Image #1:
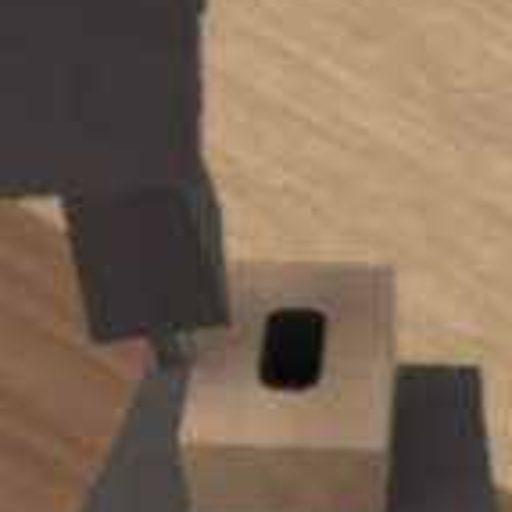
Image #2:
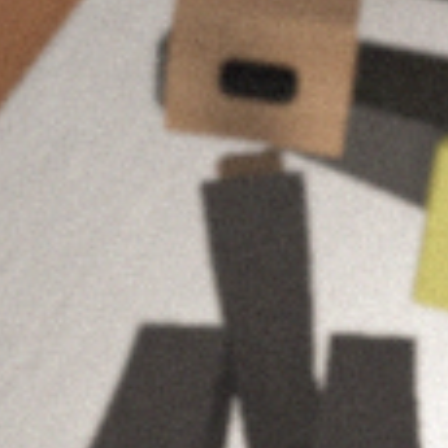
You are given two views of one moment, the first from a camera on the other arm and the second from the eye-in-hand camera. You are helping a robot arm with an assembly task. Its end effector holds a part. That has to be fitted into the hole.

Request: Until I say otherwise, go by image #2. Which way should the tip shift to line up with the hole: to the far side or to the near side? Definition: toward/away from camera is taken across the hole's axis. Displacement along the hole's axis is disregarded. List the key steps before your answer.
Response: Image #2: tip at (250, 164), hole at (258, 81)
Image #1: tip at (175, 333), hole at (292, 348)
Let g be the gap along the axis, d the offset away from image #2's camera, and s the offset to the right in image #2
s ≈ 0.7 mm
In image #2 it looks 6.7 mm out along the axis: 0.52 g + 0.85 d = 6.7
In image #1 it looks -7.1 mm across the axis (right is positive): -0.97 d - 0.24 s = -7.1
Solving: g = 1.2 mm, d = 7.1 mm
So: Near side
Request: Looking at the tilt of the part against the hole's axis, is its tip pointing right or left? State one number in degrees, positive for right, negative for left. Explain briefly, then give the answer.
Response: Tip at (250, 164)
30 mm back along its center line: (281, 428)
If it were straight, that would be at (197, 418)
The difference has a component of 84.2 px right
At about 15.27 px/mm, that's 84.2 / 15.27 = 5.5 mm
Its tail end leans asin(5.5 / 30) = 11° that way, so its tip points left
So: -11
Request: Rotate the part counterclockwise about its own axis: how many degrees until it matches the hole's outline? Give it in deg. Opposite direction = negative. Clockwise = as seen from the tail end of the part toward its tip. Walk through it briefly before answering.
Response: Across its tip, its midline runs from (218, 167) to (281, 160)
Matched to the hole, that would run from (218, 163) to (281, 165)
So it's rolled about 10° counterclockwise
So: -10
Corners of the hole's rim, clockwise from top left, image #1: (268, 308), (327, 310), (318, 391), (256, 388)
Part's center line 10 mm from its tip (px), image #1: (149, 242)
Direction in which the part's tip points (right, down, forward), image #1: [0.04, 0.61, 0.79]
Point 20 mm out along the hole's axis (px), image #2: (226, 229)
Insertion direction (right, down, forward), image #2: [0.07, -0.52, 0.85]
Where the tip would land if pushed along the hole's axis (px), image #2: (252, 155)
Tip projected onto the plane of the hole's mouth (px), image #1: (177, 346)
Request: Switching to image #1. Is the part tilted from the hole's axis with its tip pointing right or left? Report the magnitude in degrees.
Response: 3 degrees right
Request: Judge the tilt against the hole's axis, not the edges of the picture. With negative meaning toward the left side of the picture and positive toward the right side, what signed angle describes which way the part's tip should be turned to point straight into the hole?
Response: -3°
